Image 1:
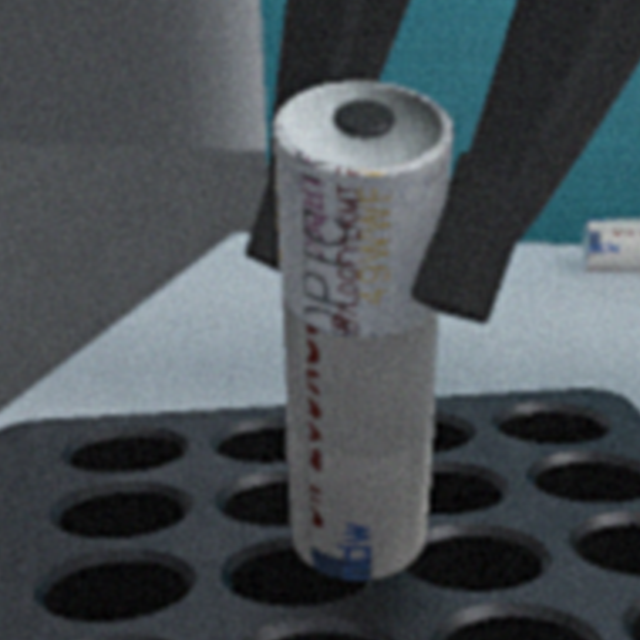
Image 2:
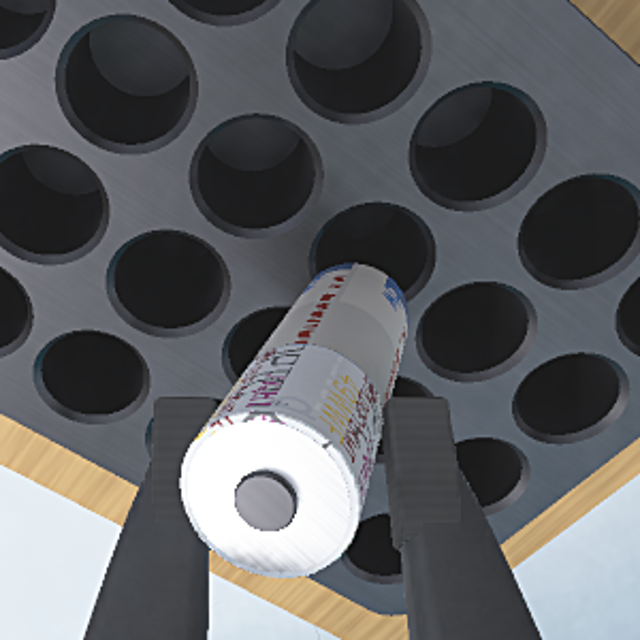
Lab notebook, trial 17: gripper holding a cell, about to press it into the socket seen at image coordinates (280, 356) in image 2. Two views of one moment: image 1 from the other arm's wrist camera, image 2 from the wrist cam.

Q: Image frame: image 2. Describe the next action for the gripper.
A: Tilt the cell's back end 13 degrees right and 17 degrees away from the camera, pivoting on its tip. Move the cell 15.4 mm left and 9.9 mm away from the camera. Then slide it straight in.

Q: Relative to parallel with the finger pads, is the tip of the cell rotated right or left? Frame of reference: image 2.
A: Right
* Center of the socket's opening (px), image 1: x=474, y=556
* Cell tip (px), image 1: x=358, y=531
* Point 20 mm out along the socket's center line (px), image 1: x=477, y=438
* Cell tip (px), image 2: x=353, y=316
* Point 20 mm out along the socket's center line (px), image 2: x=286, y=419
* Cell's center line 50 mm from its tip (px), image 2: x=301, y=424
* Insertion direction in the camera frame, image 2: [0.00, -0.50, 0.87]
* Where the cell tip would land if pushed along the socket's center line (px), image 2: x=350, y=304
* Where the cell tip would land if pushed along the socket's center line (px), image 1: x=359, y=555
